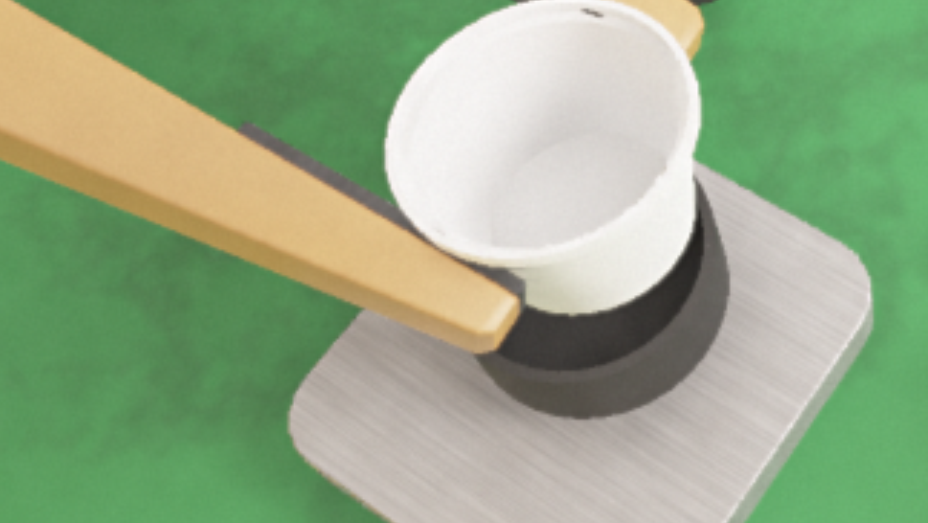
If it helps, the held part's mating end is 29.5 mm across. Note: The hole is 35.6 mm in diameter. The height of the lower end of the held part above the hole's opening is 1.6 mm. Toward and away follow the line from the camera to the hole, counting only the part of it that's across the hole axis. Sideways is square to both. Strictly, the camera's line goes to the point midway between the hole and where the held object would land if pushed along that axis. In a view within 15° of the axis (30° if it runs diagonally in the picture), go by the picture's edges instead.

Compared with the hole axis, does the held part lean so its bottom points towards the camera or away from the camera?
towards
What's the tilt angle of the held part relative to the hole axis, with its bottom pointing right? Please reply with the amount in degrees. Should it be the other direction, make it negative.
0.7
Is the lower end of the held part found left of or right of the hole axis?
right
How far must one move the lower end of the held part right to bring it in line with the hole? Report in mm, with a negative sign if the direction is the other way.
-3.4
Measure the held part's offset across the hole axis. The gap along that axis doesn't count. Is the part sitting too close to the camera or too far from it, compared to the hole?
Too far
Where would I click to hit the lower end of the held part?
(589, 219)
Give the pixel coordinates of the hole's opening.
(577, 249)
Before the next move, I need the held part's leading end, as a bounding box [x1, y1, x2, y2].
[486, 131, 694, 313]
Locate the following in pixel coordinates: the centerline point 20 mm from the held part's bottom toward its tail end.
(550, 139)
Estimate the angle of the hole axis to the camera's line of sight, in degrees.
28.5 deg
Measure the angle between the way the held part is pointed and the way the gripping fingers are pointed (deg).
69.9 deg
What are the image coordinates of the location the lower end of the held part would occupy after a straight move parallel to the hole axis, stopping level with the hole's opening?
(592, 224)
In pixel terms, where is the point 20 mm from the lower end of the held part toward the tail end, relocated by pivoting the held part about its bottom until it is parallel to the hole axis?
(557, 149)
